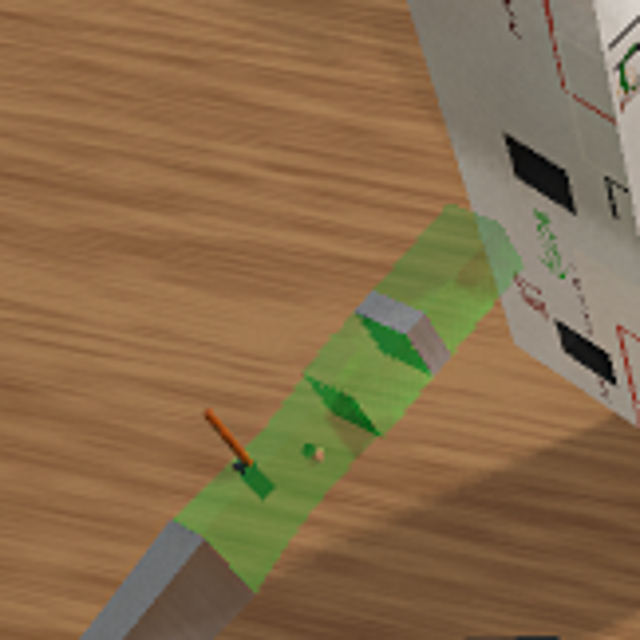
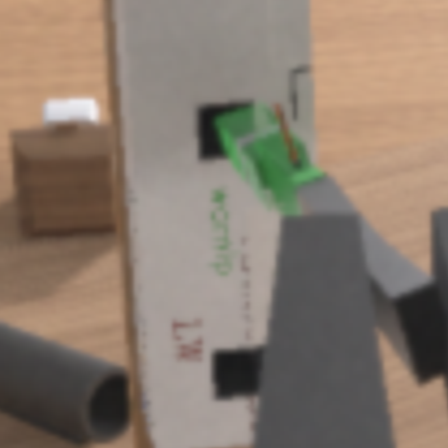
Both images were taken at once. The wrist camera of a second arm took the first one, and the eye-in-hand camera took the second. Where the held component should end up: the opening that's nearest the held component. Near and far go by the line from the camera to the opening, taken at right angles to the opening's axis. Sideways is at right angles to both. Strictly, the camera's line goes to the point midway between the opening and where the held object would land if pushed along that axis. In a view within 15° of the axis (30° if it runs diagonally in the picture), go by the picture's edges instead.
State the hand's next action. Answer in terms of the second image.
Swing the held component's back end 4 degrees left, pivoting on its tip. Turn it 14 degrees clockwise, as seen from its back end. Move the held component 1.8 mm left and 1.0 mm away from the camera. Then guide it straight in.
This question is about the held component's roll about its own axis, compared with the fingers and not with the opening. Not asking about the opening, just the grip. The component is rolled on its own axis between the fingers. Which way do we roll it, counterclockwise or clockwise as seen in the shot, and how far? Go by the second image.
Clockwise, 15°
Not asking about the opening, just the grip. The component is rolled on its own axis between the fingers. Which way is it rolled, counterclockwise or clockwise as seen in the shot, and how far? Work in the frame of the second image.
Counterclockwise, 15°
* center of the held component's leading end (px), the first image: (487, 233)
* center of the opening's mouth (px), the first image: (540, 174)
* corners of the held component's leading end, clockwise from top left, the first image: (449, 201), (501, 222), (525, 265), (474, 244)
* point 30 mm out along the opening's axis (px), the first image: (255, 465)
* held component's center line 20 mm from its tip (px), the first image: (310, 443)
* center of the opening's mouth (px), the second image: (226, 131)
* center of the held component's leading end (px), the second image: (246, 132)
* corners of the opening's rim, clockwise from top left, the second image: (197, 107), (251, 102), (254, 154), (200, 159)
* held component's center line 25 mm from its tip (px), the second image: (310, 203)
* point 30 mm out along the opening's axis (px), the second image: (272, 217)
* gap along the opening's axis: 7.0 mm
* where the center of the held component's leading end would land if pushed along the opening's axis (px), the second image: (236, 115)
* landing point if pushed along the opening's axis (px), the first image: (549, 170)
